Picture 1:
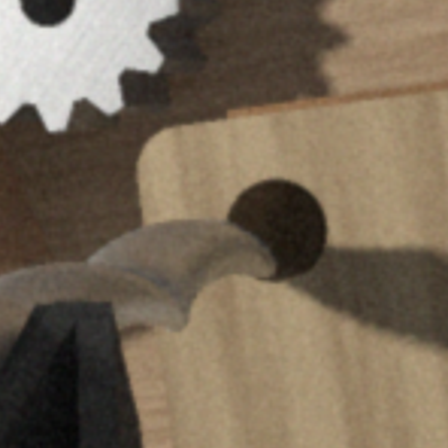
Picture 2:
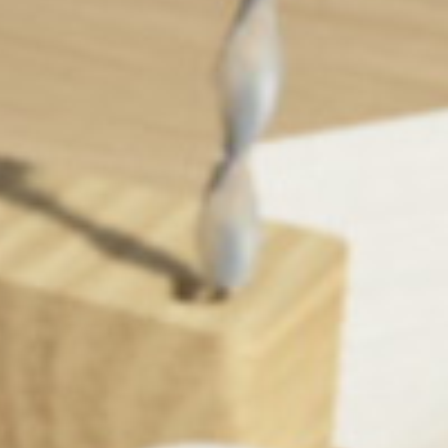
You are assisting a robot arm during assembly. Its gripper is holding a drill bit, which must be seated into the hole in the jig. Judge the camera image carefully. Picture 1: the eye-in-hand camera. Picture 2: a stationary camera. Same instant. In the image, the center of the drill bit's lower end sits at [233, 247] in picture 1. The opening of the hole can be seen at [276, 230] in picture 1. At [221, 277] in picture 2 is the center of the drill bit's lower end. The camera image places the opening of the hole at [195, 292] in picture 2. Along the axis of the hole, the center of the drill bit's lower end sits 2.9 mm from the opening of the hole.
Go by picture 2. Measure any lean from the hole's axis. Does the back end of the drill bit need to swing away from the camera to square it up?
No
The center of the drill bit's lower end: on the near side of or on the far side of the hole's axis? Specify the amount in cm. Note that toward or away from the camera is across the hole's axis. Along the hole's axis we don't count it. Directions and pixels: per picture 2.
0.0 cm
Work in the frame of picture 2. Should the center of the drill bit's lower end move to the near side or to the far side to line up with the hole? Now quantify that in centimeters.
0.0 cm
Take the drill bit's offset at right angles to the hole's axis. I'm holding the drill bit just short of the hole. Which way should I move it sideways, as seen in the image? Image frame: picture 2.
Left.
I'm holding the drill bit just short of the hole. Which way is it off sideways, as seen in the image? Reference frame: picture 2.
Right.
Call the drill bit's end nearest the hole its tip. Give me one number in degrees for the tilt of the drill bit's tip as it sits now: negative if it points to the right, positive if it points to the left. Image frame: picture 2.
+3°
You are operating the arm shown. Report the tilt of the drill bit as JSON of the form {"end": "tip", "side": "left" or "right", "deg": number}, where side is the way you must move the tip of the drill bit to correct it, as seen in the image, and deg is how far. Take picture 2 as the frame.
{"end": "tip", "side": "right", "deg": 3}
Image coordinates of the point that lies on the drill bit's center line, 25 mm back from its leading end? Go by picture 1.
[129, 293]
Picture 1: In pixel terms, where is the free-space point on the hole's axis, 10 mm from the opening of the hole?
[245, 240]
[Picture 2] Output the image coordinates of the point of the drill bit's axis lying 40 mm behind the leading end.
[253, 20]
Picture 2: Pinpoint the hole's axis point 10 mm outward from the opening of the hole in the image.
[199, 229]
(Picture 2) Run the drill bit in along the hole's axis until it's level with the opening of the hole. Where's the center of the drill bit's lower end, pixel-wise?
[219, 295]
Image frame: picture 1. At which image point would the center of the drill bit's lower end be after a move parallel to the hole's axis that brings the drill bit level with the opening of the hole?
[242, 244]
